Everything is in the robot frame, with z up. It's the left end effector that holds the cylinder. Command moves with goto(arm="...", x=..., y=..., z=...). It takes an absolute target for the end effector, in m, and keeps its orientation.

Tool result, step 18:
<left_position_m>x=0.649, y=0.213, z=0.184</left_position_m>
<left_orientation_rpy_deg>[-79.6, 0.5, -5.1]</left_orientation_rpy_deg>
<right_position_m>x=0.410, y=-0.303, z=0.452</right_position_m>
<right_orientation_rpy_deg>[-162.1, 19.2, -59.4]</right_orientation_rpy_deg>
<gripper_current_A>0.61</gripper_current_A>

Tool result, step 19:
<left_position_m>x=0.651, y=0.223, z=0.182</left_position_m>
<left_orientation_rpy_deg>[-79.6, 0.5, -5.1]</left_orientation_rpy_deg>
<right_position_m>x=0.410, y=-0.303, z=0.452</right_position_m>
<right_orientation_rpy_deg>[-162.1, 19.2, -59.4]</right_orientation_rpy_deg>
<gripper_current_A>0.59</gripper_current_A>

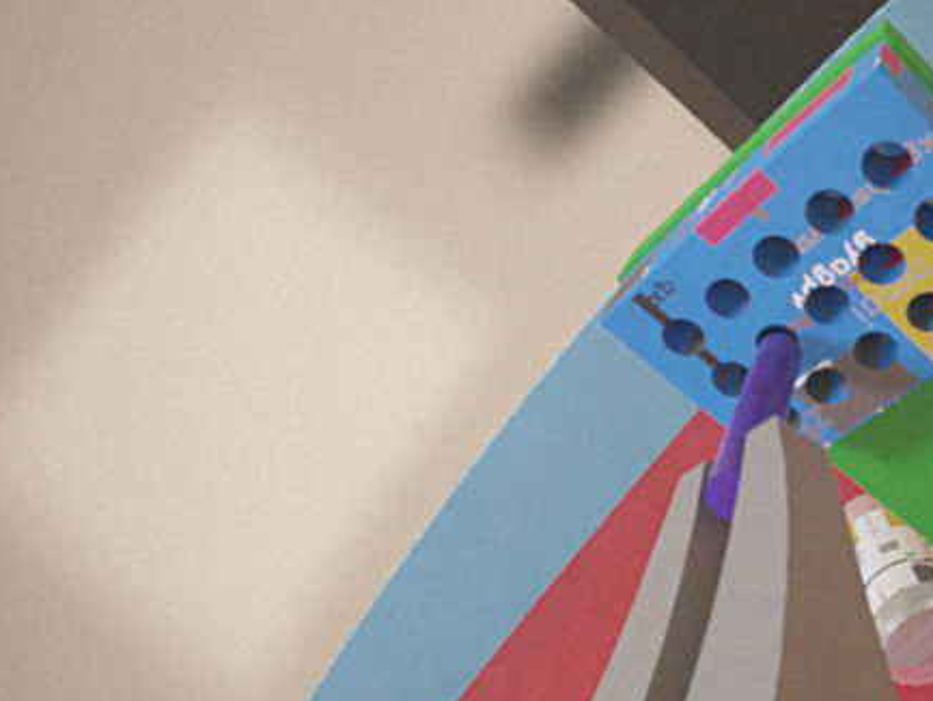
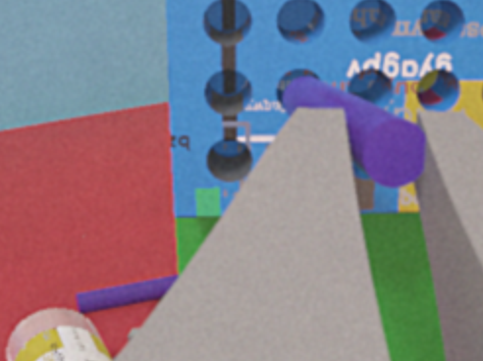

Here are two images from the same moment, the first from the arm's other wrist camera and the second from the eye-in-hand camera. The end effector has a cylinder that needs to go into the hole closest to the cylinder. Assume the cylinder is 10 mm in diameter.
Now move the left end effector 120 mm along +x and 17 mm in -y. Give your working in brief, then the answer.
Now at x=0.651, y=0.223, z=0.182
Move by x=0.120, y=-0.017, z=0.000
x: 0.651 + 0.120 = 0.771
y: 0.223 - 0.017 = 0.206
z: 0.182 + 0.000 = 0.182
Final answer: goto(arm="left", x=0.771, y=0.206, z=0.182)

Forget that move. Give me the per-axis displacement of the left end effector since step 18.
x=0.002, y=0.010, z=-0.002
